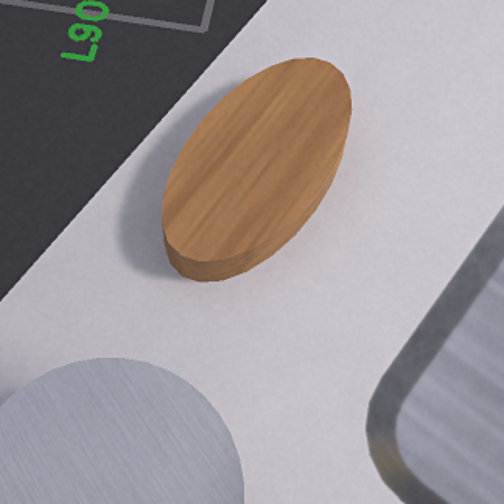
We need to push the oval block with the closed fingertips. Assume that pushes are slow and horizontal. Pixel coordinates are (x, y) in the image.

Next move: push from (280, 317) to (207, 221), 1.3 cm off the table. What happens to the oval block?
It slides, and turns clockwise by about 20° (seen from above).
